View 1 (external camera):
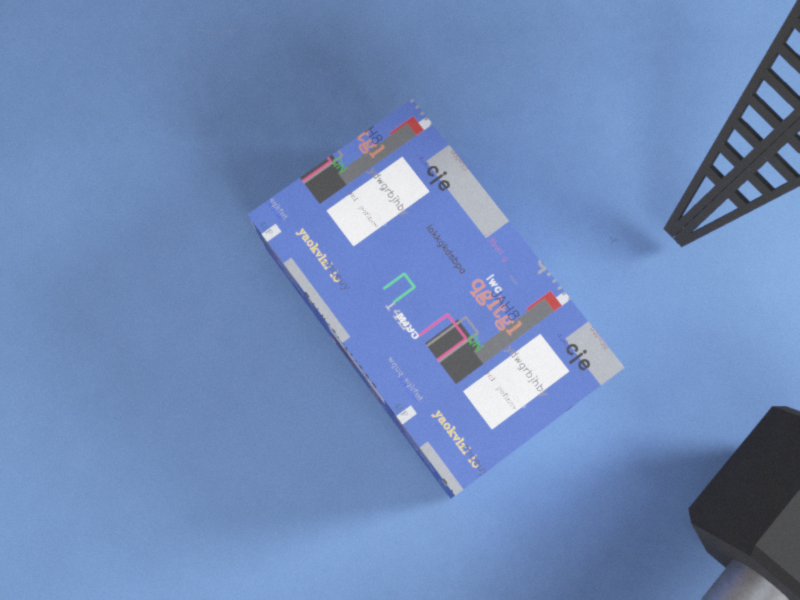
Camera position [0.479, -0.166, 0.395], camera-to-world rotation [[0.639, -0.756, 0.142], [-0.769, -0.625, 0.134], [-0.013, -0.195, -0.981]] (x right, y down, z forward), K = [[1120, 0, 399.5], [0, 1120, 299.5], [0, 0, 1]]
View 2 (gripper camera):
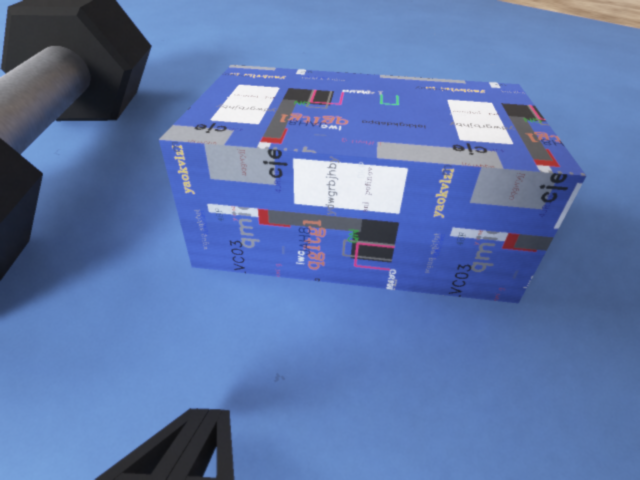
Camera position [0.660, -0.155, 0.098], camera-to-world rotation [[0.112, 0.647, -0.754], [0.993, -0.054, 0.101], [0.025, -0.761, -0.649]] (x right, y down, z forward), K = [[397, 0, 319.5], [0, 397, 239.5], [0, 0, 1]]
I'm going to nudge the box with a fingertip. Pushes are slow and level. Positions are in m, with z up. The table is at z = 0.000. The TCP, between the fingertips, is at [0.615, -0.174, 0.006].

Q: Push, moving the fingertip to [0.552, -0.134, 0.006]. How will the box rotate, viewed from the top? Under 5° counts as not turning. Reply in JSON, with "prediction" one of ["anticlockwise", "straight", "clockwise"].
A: {"prediction": "straight"}

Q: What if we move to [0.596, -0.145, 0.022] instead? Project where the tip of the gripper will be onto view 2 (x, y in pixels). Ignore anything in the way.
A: [323, 302]
